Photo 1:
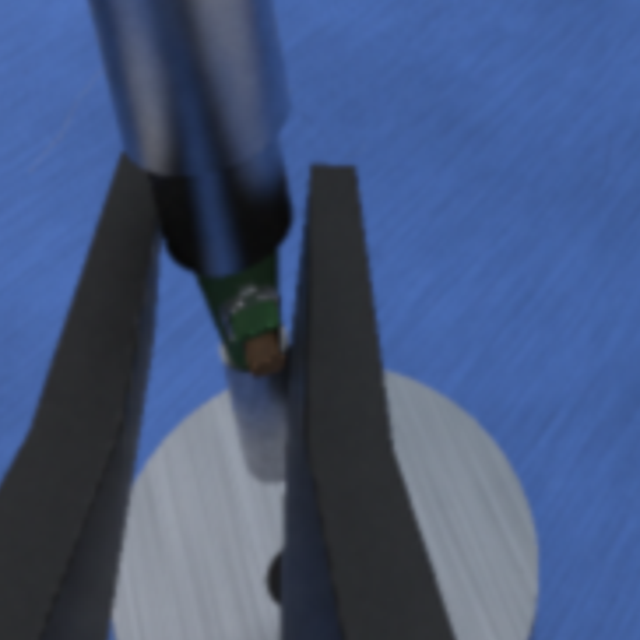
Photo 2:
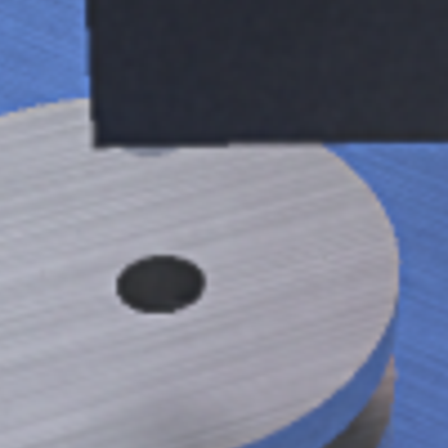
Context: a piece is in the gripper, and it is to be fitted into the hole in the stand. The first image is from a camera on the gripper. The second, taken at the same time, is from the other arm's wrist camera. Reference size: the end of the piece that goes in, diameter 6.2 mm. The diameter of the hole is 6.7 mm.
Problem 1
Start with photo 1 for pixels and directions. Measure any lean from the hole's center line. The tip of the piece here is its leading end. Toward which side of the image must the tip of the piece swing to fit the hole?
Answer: Left
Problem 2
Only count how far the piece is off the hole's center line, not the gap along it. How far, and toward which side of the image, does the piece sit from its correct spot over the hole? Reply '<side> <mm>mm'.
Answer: left 2mm
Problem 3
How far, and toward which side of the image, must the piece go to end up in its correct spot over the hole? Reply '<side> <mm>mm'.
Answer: right 2mm
